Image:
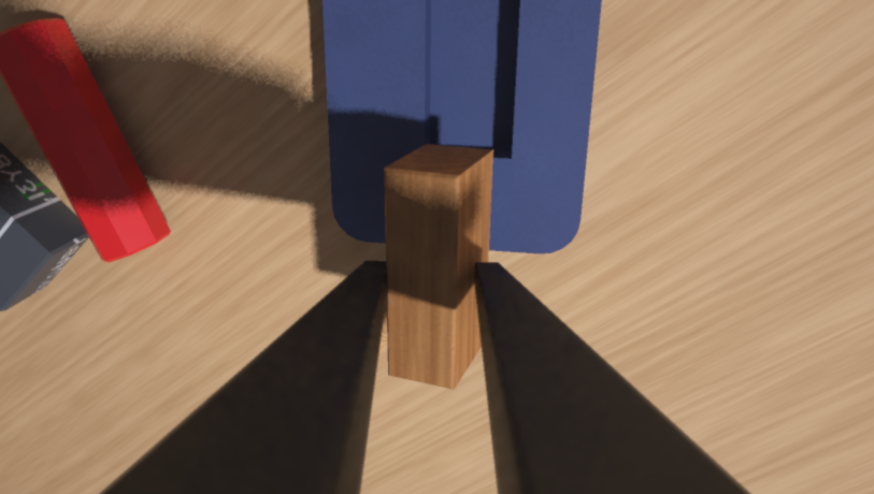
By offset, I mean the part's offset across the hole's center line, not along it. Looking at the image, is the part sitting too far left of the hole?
Yes
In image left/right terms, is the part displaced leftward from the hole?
Yes
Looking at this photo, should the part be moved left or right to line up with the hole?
It should be moved right.
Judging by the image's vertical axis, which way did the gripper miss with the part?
Down
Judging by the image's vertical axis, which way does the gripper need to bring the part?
Up
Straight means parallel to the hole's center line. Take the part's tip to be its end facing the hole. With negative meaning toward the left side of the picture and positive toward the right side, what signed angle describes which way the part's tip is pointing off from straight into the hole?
+11°
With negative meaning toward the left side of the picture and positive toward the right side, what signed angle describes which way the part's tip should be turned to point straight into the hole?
-11°
